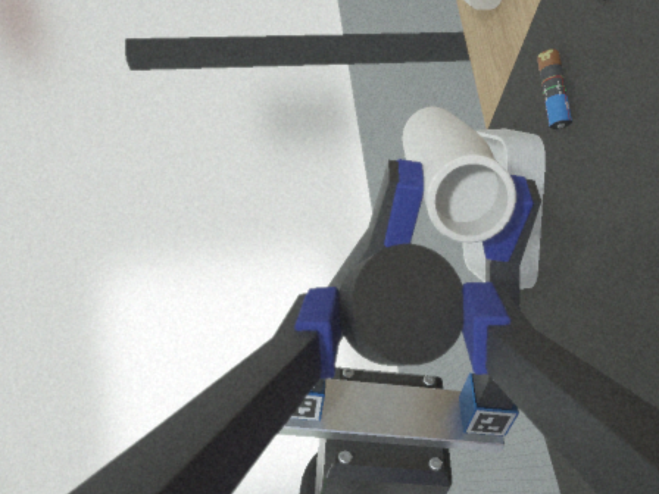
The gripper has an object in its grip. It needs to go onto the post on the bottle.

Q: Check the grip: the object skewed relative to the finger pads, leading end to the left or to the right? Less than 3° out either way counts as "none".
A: left

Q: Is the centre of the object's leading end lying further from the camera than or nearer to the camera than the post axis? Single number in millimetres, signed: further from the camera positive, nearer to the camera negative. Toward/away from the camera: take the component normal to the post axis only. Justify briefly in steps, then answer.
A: Leading end at (390, 309), post at (471, 200)
Gap along the axis ≈ 7.5 mm
Pushed straight on, it lands at (390, 298)
Its miss has a component of 76.4 px further from the camera
Scale that way ≈ 3.96 px/mm
Offset = 76.4 / 3.96 = 19.3 mm
=> 19.3

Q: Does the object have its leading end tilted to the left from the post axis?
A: yes

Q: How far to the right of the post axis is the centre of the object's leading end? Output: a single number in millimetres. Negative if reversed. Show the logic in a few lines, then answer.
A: Leading end at (390, 309), post at (471, 200)
Gap along the axis ≈ 7.5 mm
Pushed straight on, it lands at (390, 298)
Its miss has a component of 100.4 px to the left
Scale that way ≈ 4.17 px/mm
Offset = 100.4 / 4.17 = 24.1 mm
=> -24.1
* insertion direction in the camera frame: [0.01, -0.37, 0.93]
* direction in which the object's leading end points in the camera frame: [-0.33, 0.11, 0.94]
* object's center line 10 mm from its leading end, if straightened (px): (391, 327)
